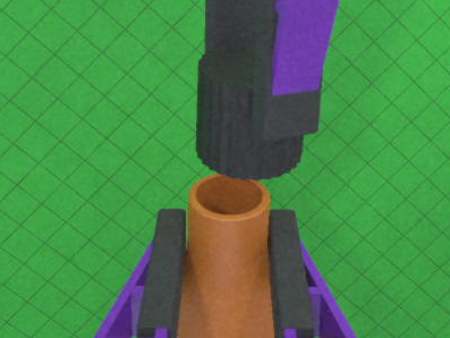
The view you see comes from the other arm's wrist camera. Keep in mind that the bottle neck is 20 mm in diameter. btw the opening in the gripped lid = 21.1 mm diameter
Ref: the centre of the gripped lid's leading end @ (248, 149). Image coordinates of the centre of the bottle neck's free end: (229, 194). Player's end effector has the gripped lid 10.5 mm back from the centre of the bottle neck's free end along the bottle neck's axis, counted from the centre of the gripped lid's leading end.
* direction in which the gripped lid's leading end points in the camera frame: [-0.04, 0.95, 0.32]
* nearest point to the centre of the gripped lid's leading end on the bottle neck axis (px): (230, 156)
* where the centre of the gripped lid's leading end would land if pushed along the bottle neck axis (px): (247, 186)
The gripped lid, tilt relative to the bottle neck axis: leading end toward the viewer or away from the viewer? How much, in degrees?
away, 1°
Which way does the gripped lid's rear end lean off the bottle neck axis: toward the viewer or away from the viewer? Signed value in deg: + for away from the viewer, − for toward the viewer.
-1
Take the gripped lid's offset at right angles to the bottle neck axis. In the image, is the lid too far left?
No
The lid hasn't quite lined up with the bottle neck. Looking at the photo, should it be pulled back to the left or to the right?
It should be pulled back to the left.
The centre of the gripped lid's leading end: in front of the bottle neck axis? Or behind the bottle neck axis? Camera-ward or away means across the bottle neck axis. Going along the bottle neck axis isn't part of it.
behind
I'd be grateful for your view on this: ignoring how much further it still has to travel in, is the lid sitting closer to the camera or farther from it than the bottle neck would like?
farther
